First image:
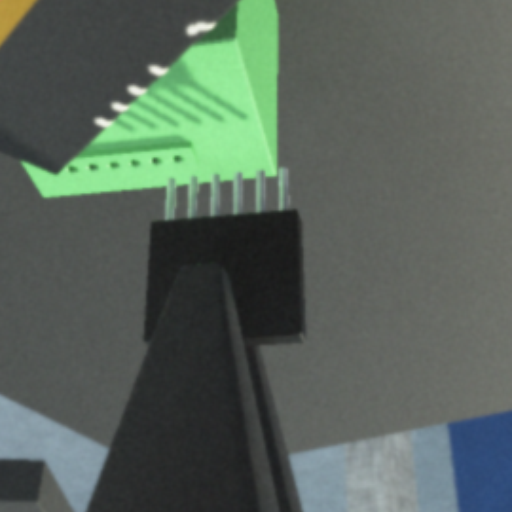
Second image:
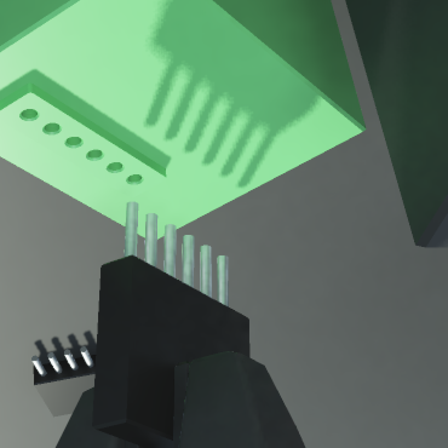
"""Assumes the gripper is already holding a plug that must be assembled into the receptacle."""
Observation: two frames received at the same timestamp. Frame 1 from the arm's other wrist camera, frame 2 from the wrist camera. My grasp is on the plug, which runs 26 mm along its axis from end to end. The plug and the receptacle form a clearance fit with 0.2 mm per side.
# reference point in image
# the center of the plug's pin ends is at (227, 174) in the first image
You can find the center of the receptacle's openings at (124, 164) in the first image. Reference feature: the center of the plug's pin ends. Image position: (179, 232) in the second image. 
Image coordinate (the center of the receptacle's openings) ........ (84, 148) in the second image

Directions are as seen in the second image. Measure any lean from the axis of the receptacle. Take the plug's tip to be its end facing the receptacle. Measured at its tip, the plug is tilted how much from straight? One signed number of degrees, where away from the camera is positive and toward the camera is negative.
-5°
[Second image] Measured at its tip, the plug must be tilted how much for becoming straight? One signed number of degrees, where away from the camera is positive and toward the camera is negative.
+5°
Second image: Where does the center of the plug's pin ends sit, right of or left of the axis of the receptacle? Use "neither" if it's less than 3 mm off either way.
Right
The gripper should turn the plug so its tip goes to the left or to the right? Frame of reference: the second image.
So the tip goes to the left.
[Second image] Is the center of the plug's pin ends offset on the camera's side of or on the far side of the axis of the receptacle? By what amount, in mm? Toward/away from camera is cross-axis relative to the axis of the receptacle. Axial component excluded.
Far side, 13.7 mm
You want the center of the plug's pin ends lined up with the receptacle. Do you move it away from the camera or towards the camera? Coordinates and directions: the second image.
Towards
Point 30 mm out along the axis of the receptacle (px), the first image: (97, 342)
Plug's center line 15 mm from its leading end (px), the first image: (225, 268)
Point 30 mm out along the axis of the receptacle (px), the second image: (106, 403)
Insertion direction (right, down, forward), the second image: [-0.13, -0.78, 0.62]
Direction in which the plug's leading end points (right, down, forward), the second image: [0.00, -0.84, 0.54]
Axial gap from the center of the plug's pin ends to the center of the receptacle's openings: 3.6 mm
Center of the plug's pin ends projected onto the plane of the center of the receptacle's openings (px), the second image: (175, 206)
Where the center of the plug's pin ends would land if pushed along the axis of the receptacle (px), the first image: (228, 155)
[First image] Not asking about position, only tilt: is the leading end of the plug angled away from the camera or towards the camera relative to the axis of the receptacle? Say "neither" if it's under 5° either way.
Towards
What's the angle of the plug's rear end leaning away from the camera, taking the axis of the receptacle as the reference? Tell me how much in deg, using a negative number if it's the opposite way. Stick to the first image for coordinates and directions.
9
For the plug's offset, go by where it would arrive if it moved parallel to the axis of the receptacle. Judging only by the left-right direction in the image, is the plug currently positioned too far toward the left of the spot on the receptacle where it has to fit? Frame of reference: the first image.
No
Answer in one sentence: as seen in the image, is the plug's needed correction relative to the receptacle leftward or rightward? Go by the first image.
Its needed correction is leftward.
